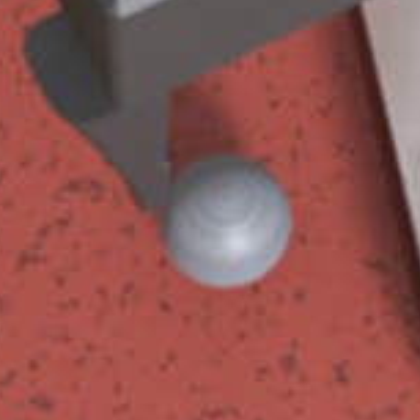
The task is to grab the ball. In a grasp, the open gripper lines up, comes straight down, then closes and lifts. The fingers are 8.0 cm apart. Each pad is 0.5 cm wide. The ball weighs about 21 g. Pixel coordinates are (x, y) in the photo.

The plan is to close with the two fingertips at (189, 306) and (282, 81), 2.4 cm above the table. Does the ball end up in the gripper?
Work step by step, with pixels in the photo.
Way in: clear.
The fingers overlap it by 1.7 cm from their tips.
Width at the pads: 3.9 cm
Once gripped, the pads press on it about 10° from head-on.
Weight: about 21 g
Center of mass: (224, 220), 0.1 cm horizontally from the middle of where it's gripped
The pads can hold that.
Answer: Yes.
